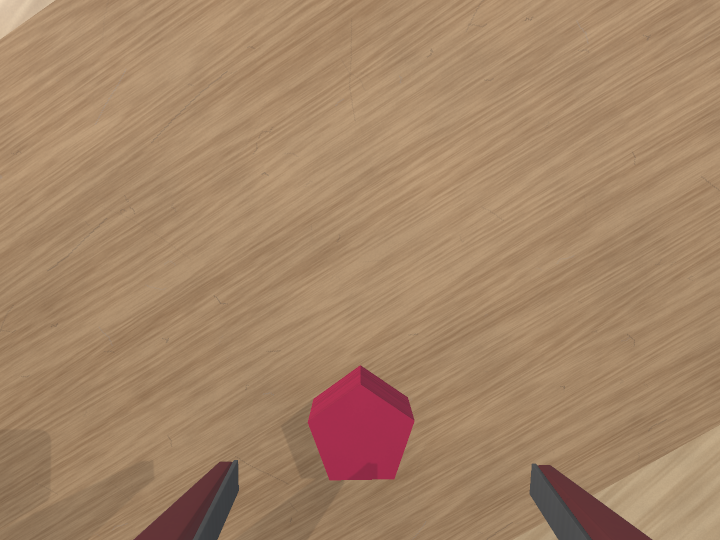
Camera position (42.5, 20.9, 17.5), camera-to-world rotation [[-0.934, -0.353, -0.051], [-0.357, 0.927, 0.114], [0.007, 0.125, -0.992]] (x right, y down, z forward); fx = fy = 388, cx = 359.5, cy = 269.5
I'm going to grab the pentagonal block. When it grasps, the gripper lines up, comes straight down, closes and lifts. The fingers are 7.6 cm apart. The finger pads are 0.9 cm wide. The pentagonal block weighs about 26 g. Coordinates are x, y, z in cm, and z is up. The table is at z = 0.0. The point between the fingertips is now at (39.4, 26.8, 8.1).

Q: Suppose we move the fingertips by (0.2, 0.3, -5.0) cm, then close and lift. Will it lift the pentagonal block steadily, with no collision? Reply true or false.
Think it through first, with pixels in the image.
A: Open fingertips: (270, 397) and (466, 400)
Their height above the table: 3.2 cm
Way in: clear.
Between the pads: nothing. They close 1.0 cm short of it.
Answer: false
